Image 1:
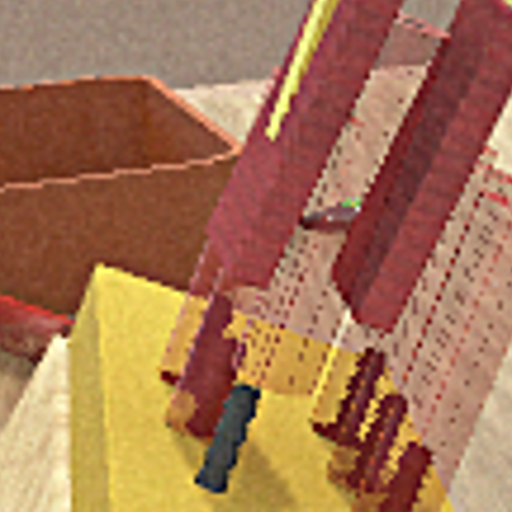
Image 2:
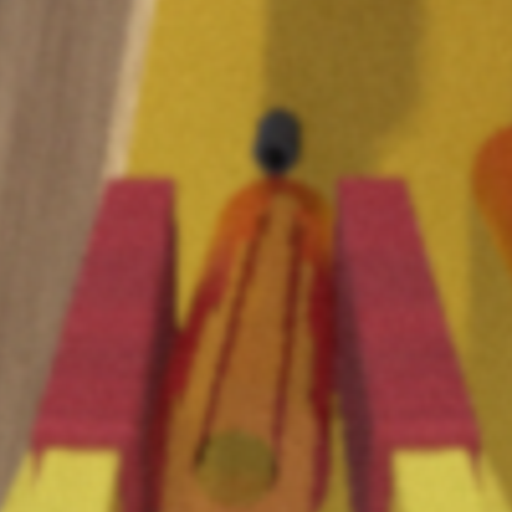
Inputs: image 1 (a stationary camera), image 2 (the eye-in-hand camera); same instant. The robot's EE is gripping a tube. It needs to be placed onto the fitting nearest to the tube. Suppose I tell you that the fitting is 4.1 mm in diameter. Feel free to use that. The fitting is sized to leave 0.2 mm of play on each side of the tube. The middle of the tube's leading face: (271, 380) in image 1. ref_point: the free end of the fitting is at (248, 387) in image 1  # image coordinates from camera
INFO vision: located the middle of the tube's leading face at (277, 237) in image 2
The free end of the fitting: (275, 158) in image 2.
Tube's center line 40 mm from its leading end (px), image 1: (393, 61)
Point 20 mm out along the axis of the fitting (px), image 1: (308, 234)
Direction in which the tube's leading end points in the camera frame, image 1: [-0.35, 0.88, 0.32]
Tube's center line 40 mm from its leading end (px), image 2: (241, 433)
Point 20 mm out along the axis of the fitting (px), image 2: (268, 212)
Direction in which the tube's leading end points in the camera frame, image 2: [0.06, -0.13, 0.99]
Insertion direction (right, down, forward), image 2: [0.04, -0.09, 1.00]
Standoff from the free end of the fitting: 3.1 mm
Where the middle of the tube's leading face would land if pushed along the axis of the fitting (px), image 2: (278, 228)
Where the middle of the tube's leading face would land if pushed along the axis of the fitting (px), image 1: (262, 404)
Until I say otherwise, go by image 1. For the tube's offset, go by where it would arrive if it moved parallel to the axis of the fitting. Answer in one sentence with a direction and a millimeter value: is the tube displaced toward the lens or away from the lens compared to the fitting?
It is displaced 5.3 mm toward the lens.
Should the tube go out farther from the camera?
Yes
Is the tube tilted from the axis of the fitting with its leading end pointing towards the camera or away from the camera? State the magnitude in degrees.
Away, 3°
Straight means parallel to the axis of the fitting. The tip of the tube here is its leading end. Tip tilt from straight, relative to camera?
3° away from the camera.
